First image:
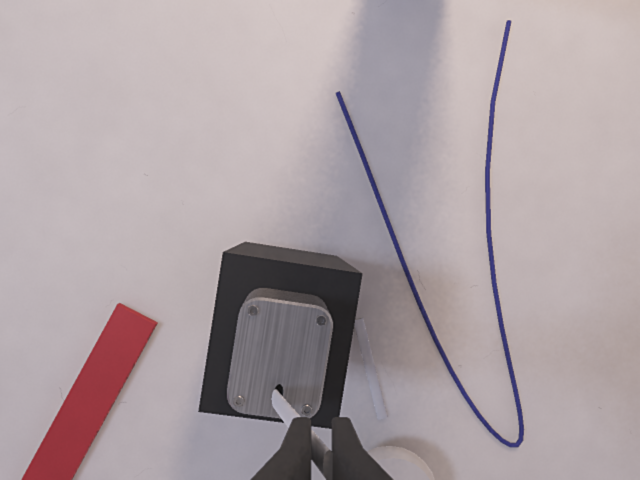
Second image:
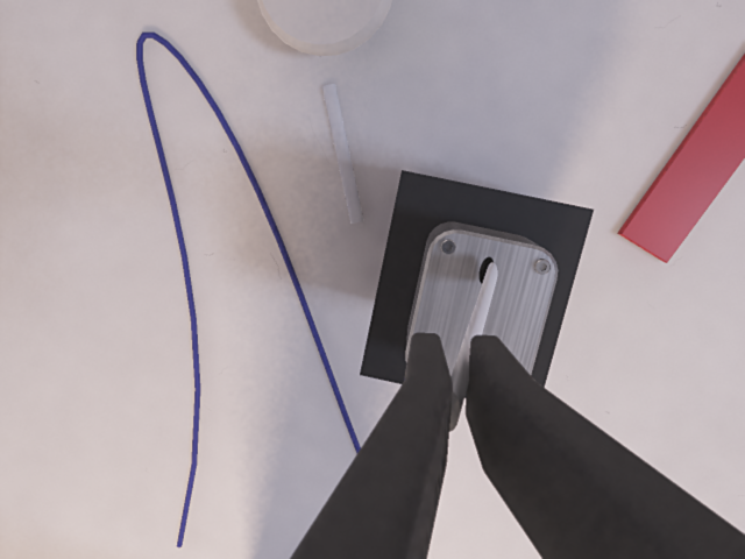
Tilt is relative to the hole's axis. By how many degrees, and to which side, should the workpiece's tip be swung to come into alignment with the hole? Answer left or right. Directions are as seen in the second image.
12 degrees, left
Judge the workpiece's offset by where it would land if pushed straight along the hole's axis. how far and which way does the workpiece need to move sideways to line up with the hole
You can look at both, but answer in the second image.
1 mm left
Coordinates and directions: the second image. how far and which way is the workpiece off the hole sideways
1 mm right
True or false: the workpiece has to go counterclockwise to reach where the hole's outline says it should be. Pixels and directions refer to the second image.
False.
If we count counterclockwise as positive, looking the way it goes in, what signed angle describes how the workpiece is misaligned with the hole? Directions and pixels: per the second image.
9°
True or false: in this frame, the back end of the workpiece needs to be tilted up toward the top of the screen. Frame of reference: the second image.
True
